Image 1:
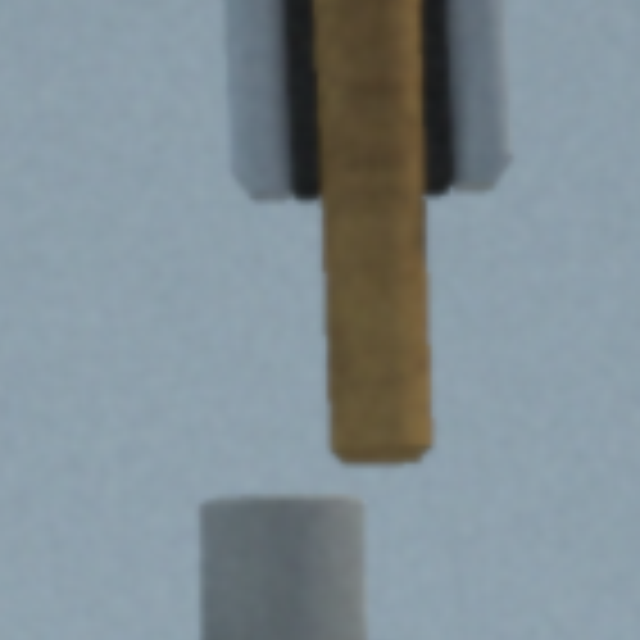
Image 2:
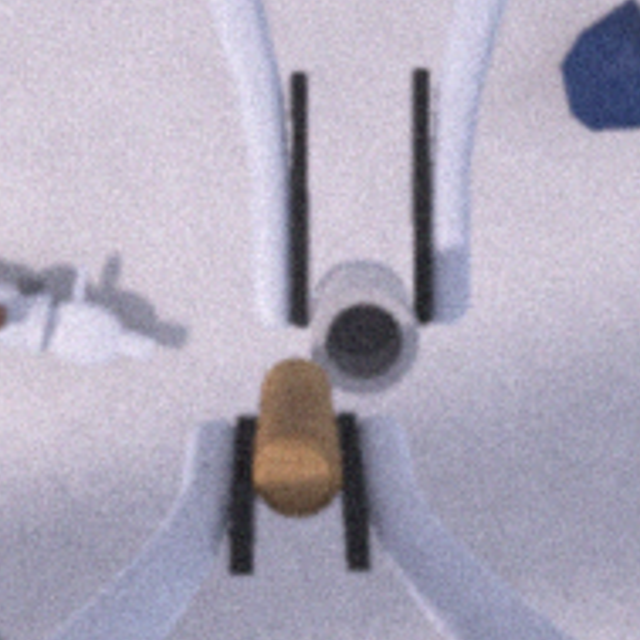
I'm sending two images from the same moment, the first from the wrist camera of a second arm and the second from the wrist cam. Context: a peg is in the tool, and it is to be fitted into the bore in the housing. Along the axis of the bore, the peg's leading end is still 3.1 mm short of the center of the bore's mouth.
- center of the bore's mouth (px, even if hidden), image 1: (281, 500)
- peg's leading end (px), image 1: (381, 463)
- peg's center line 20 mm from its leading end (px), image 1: (373, 199)
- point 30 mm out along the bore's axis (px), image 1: (275, 94)
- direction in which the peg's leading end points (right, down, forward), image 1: [0.04, 1.00, 0.09]
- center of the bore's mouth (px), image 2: (364, 341)
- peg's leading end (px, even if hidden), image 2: (295, 390)
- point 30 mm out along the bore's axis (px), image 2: (370, 398)
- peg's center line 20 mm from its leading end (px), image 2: (296, 426)
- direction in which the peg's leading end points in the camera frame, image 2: [0.03, -0.29, 0.96]
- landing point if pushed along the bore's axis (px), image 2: (296, 385)
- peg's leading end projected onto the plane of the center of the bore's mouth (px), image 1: (382, 503)

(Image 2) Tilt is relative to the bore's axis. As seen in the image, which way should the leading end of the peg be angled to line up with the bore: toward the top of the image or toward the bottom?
top

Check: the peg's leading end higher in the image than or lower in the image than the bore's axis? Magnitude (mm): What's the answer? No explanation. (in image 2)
5 mm lower

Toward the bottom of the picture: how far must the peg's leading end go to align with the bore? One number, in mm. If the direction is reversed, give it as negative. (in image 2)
-5

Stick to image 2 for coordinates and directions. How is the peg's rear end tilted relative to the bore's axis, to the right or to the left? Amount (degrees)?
1° right

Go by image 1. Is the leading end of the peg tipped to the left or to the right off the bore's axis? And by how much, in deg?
1° right

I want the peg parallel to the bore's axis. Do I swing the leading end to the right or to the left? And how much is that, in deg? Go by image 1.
1° left

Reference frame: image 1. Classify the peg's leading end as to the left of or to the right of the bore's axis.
right

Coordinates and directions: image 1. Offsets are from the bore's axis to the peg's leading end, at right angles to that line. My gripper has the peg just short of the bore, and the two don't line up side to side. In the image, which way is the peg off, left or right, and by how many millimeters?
Right, 8 mm
